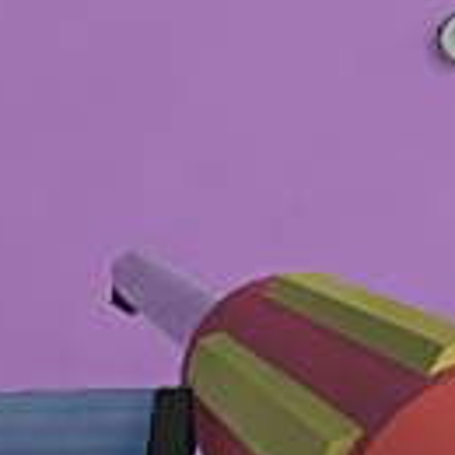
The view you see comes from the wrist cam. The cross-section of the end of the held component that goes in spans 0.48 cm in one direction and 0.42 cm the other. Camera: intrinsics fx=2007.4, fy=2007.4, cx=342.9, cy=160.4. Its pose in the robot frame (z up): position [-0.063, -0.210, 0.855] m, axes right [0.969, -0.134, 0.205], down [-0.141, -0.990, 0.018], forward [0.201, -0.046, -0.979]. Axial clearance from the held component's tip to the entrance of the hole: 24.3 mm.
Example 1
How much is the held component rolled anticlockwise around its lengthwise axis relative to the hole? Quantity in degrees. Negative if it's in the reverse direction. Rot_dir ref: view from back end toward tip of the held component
6

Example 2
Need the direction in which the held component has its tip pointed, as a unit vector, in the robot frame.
[0.00, 0.00, -1.00]

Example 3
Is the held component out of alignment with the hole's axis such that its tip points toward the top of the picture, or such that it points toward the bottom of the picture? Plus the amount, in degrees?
0°

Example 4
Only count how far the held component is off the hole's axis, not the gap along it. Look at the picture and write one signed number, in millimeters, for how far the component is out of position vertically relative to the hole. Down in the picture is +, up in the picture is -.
-4 mm

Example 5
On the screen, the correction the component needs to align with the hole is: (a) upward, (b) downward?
(b) downward

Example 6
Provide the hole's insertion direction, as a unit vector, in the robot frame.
[0.00, 0.00, -1.00]

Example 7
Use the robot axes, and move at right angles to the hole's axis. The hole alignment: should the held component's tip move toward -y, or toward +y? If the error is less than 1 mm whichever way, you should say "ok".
-y
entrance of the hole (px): (131, 293)
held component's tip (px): (132, 273)
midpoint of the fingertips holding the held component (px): (329, 408)
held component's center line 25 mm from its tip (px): (162, 294)
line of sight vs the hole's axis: 8°
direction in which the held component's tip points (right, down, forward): [-0.21, -0.02, 0.98]
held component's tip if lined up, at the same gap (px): (156, 313)
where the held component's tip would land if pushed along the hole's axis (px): (110, 257)
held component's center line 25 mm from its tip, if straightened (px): (162, 294)
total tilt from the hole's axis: 0°
